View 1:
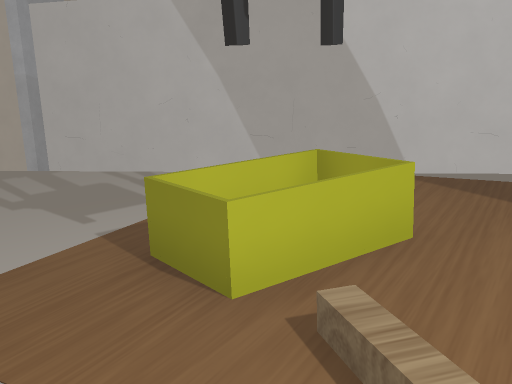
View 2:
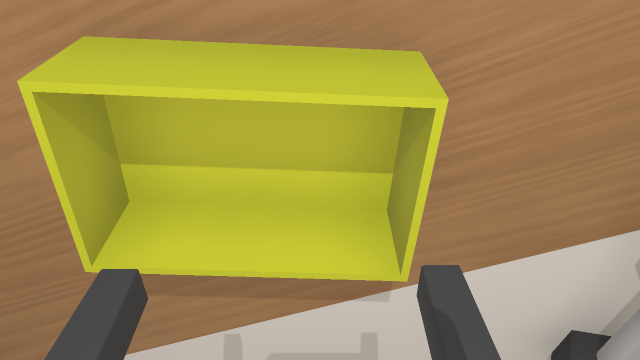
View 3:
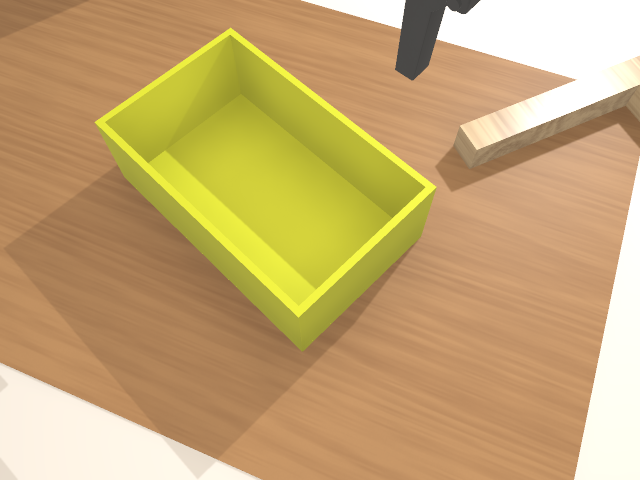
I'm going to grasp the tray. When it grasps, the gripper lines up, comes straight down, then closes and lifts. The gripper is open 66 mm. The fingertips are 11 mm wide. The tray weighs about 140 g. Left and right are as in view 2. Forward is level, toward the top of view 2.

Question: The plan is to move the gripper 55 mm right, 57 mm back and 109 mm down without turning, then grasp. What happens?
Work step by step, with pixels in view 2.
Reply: Open fingertips: (343, 200) and (470, 198)
Their height above the table: 27 mm
Way in: clear.
The fingers overlap it by 29 mm from their tips.
Width at the pads: 4 mm
Once gripped, the pads press on it head-on.
Weight: about 140 g
Center of mass: (252, 155), 80 mm horizontally from the middle of where it's gripped
The pads can hold that.
Answer: It's held firmly, and lifts cleanly.

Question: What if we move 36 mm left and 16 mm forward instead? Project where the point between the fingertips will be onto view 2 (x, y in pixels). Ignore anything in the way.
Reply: (112, 231)

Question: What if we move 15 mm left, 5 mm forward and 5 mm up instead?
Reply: (208, 283)

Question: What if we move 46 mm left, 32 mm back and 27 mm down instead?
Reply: (152, 287)

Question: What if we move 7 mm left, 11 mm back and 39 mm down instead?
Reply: (269, 216)

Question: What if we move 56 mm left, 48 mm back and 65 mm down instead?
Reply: (164, 245)

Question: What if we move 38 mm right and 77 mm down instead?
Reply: (394, 131)

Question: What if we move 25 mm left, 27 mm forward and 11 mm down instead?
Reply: (165, 164)
